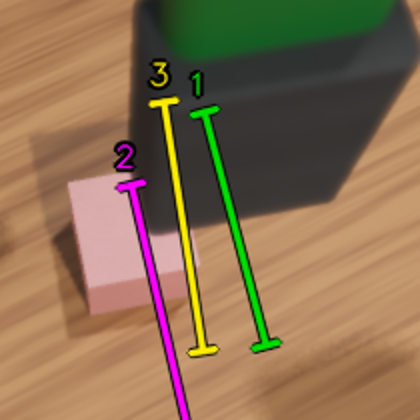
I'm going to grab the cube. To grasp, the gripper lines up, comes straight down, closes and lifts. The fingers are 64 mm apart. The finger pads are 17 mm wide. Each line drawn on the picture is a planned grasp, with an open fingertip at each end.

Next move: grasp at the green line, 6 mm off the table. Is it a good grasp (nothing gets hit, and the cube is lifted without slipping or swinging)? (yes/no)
no
